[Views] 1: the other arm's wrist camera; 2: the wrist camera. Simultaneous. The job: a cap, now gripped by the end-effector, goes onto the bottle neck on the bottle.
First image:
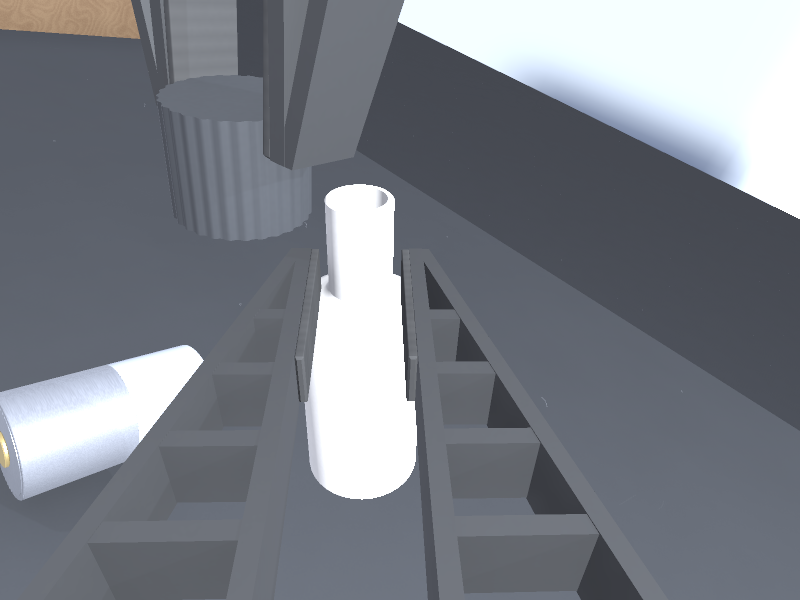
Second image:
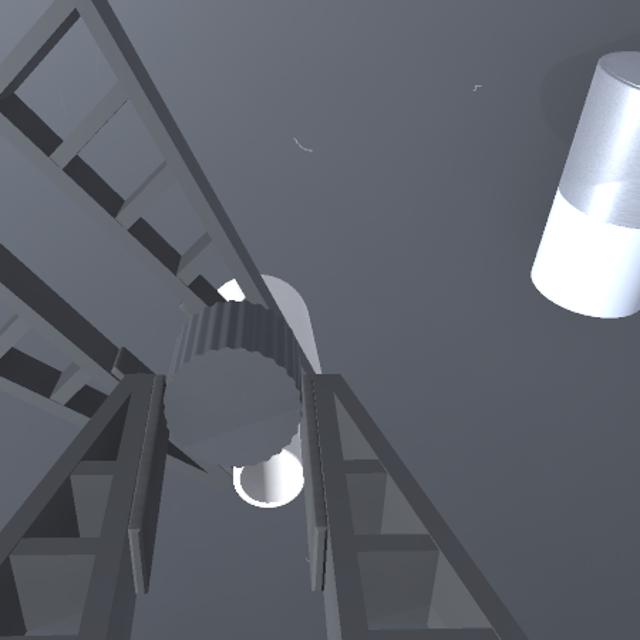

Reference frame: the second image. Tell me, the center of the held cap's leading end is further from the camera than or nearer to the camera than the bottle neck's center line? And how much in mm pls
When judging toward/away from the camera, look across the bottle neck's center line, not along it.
nearer, 26 mm
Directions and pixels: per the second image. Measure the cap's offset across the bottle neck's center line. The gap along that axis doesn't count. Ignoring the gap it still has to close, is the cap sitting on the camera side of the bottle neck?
Yes
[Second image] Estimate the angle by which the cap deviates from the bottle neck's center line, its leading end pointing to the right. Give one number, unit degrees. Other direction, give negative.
3
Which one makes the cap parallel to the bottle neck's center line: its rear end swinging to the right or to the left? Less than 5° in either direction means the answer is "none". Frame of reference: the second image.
none
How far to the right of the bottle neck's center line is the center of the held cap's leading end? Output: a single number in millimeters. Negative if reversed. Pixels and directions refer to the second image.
-4
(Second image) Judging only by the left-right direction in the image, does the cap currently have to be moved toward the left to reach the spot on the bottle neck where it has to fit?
No
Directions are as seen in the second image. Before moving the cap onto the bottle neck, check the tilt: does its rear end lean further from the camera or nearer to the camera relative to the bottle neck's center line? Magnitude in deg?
further, 1°
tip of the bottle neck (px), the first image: (359, 198)
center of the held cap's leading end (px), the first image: (243, 207)
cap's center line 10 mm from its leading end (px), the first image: (238, 133)
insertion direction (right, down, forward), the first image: [-0.03, 0.83, 0.56]
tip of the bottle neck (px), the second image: (269, 478)
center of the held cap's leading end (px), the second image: (237, 358)
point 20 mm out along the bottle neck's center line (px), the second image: (276, 554)
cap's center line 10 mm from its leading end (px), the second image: (234, 392)
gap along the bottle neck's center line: 9 mm
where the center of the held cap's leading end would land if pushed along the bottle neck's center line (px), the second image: (236, 333)
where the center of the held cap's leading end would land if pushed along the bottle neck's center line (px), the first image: (251, 263)
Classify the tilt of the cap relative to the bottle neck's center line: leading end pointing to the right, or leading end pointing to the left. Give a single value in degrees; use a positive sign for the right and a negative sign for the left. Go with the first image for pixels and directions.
-3
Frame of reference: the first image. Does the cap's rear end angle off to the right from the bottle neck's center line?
yes
